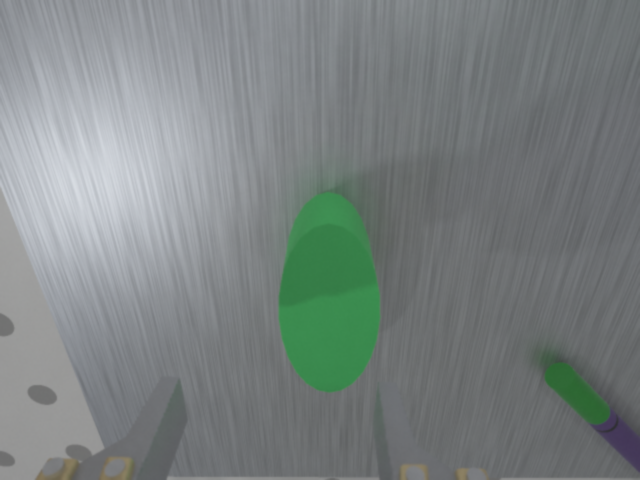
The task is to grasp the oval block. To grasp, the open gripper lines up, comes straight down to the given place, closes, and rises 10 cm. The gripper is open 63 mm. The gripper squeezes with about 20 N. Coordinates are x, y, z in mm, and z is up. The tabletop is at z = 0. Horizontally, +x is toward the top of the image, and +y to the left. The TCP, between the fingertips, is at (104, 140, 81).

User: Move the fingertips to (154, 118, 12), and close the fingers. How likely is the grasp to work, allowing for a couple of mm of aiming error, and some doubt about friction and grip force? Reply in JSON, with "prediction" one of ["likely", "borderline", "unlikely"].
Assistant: {"prediction": "unlikely"}

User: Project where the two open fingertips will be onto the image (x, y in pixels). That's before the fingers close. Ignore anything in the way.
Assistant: (266, 185) and (415, 189)

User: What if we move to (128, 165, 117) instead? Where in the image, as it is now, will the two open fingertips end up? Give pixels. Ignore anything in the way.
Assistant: (5, 453) and (286, 460)

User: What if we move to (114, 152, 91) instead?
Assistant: (127, 400) and (339, 406)

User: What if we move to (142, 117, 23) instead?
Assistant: (268, 220) and (421, 224)

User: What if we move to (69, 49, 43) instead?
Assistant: (422, 388) and (562, 392)

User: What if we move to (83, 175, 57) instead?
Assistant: (122, 386) and (277, 390)

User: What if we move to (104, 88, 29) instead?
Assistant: (336, 305) and (478, 309)
